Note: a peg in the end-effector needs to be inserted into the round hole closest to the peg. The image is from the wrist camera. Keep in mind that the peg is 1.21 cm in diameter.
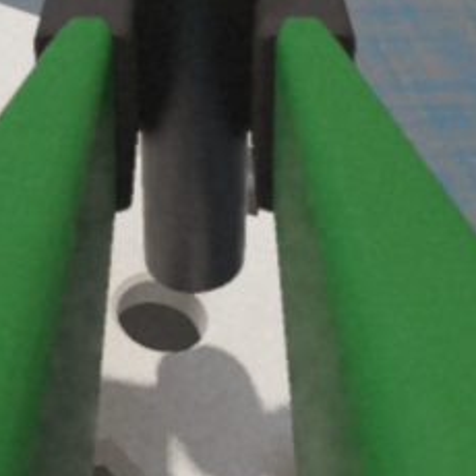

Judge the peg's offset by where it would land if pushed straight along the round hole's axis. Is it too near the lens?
Yes

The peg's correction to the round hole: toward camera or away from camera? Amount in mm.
Away from camera, 6.8 mm.

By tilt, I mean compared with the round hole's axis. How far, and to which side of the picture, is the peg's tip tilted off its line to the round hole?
10.7° to the right

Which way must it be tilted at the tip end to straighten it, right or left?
left

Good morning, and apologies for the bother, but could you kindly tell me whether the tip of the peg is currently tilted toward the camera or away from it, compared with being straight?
Away

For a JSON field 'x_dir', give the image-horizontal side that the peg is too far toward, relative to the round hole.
right
